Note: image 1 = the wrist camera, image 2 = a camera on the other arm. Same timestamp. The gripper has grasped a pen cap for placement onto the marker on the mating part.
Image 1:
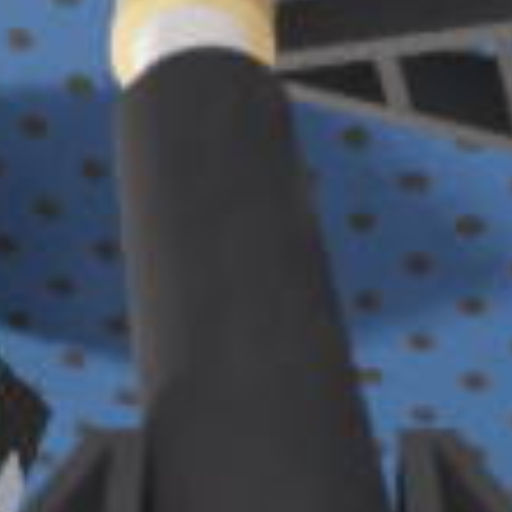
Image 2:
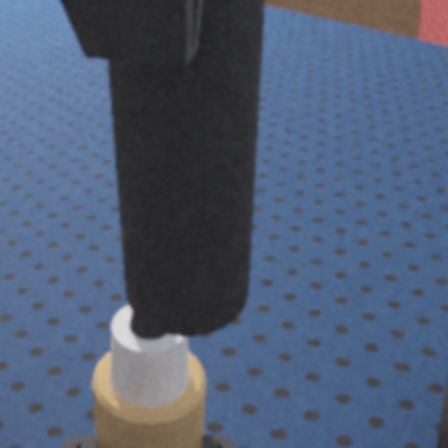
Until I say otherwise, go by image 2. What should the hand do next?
Swing the pen cap's rear end 7 degrees to the far side, pivoting on its leading end. Shift the pen cap 4 mm left and 3 mm to the far side. Then guide it straight on.
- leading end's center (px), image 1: (202, 118)
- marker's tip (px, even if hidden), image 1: (186, 152)
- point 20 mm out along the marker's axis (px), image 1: (175, 318)
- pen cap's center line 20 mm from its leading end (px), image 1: (230, 284)
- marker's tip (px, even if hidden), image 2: (149, 289)
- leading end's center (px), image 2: (186, 289)
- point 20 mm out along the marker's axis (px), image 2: (150, 147)
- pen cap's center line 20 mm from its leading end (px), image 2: (185, 155)
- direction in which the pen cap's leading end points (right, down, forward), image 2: [0.04, 0.79, 0.61]
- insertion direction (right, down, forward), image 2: [0.00, 0.86, 0.50]
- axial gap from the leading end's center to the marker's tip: 2 mm
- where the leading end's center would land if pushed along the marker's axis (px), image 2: (186, 304)
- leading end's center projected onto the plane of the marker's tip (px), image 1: (203, 102)
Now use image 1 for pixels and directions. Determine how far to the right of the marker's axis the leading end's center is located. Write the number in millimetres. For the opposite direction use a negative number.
1
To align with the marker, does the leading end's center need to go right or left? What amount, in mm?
1 mm left
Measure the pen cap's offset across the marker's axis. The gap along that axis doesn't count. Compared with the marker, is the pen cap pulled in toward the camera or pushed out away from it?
Pulled in
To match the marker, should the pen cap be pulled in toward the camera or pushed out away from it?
Pushed out
